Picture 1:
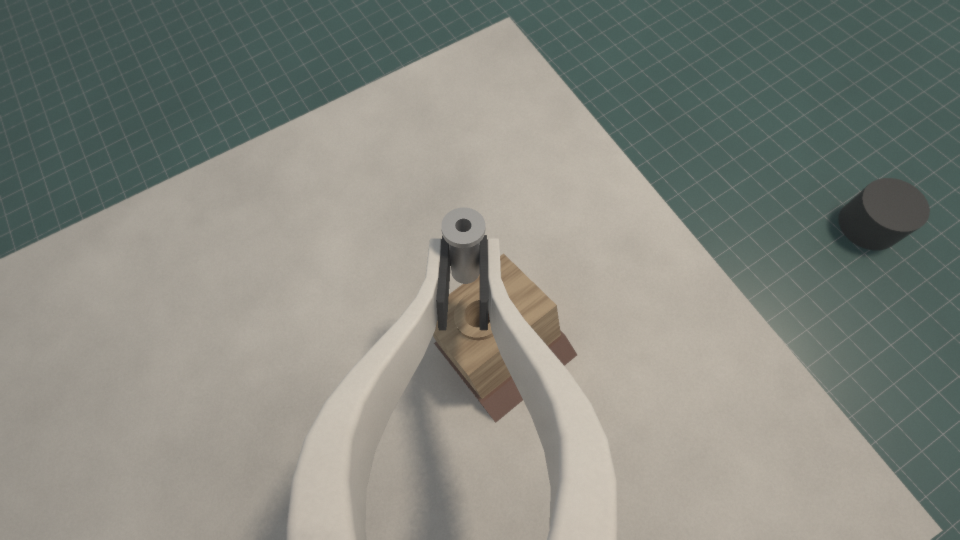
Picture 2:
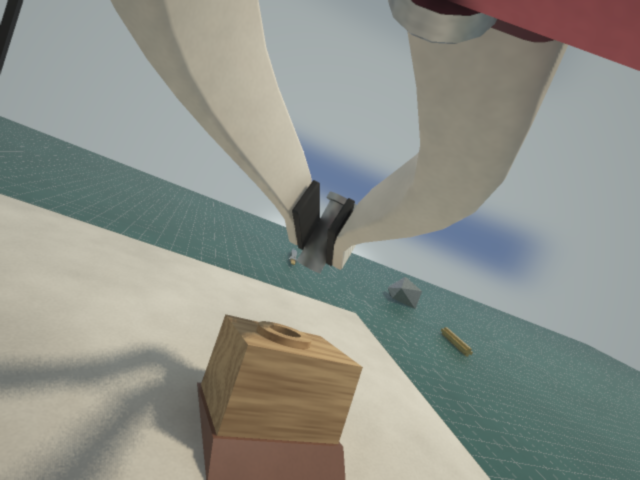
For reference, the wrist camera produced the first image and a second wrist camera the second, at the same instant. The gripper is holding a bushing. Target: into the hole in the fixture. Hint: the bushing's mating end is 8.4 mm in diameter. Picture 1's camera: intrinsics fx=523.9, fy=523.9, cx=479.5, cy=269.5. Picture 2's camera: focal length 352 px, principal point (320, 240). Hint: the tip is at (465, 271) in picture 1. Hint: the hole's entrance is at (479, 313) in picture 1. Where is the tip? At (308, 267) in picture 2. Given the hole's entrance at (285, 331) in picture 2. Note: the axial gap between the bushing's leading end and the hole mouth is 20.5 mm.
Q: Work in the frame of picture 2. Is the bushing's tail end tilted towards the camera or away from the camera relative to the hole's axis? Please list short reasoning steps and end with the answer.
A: Tip at (308, 267)
20 mm back along its center line: (339, 211)
If it were straight, that would be at (328, 207)
The difference has a component of 0.8 px towards the camera
At about 0.52 px/mm, that's 0.8 / 0.52 = 1.5 mm
Its tail end leans asin(1.5 / 20) = 4° that way, so its tip points away from the camera
Final answer: Towards
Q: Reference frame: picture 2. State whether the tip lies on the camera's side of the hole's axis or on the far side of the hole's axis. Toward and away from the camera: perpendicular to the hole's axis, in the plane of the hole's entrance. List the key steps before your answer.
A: Picture 2: tip at (308, 267), hole at (285, 331)
Picture 1: tip at (465, 271), hole at (479, 313)
Let g be the gap along the axis, d the offset away from picture 2's camera, and s the offset to the right in picture 2
s ≈ 0.5 mm
In picture 2 it looks 20.8 mm out along the axis: 0.98 g + 0.2 d = 20.8
In picture 1 it looks 13.0 mm out along the axis: 0.49 g + 0.86 d - 0.14 s = 13.0
Solving: g = 20.5 mm, d = 3.5 mm
Final answer: Far side
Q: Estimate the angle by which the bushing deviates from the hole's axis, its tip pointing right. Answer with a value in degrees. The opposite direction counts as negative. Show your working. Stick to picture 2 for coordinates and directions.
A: Tip at (308, 267)
20 mm back along its center line: (339, 211)
If it were straight, that would be at (328, 207)
The difference has a component of 11.1 px right
At about 3.15 px/mm, that's 11.1 / 3.15 = 3.5 mm
Its tail end leans asin(3.5 / 20) = 10° that way, so its tip points left
Final answer: -10
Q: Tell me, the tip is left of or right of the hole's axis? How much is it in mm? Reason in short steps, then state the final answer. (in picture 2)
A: Tip at (308, 267), hole at (285, 331)
Gap along the axis ≈ 20.5 mm
Pushed straight in, it lands at (287, 329)
Its miss has a component of 1.7 px right
Scale that way ≈ 3.26 px/mm
Offset = 1.7 / 3.26 = 0.5 mm
Final answer: Right, 0.5 mm
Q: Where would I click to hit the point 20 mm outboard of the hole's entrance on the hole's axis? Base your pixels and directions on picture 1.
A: (466, 282)
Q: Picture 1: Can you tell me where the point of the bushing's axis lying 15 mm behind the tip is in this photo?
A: (464, 244)
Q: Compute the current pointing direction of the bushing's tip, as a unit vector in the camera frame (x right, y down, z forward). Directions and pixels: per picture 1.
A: [0.00, 0.50, 0.87]
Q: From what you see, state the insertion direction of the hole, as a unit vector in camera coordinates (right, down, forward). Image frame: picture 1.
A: [0.19, 0.52, 0.83]
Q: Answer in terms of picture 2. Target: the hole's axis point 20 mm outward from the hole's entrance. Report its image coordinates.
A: (306, 268)
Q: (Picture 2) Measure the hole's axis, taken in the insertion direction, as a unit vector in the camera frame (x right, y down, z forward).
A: [-0.32, 0.95, -0.07]
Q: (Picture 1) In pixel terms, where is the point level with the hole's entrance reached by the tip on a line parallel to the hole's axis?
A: (478, 303)
